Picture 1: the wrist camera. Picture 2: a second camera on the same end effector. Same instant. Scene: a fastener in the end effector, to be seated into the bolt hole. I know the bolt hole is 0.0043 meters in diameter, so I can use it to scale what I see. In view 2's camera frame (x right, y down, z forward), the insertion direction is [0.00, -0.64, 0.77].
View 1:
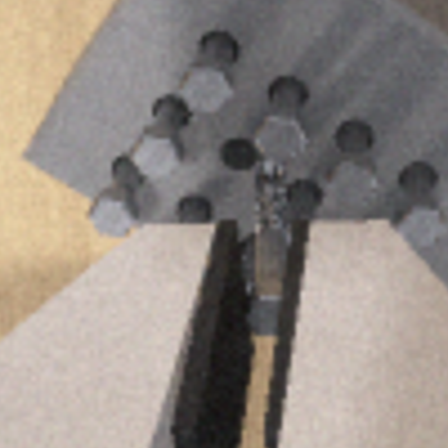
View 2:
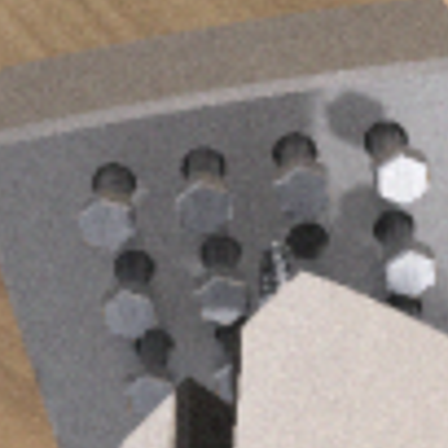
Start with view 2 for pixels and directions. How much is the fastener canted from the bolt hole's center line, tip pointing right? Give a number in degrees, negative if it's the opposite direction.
+5

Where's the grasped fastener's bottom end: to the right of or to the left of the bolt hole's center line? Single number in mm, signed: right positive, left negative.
-3.4

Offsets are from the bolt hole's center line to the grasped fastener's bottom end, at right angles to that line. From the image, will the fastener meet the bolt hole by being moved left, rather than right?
No

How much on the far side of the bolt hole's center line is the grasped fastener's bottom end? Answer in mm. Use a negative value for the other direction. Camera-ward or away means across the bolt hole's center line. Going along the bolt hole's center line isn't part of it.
+0.9
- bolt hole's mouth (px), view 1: (239, 154)
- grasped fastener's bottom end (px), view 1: (269, 165)
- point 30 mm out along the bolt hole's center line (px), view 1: (197, 339)
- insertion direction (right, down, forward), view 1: [0.03, -0.51, 0.86]
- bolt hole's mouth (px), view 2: (307, 240)
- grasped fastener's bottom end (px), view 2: (275, 256)
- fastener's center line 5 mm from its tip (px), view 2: (274, 283)
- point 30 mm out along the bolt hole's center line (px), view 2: (343, 424)
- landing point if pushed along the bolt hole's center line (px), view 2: (275, 254)
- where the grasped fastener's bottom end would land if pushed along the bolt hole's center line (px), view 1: (270, 164)

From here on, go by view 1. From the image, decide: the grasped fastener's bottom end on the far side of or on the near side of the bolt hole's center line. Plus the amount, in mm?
far side, 0.4 mm
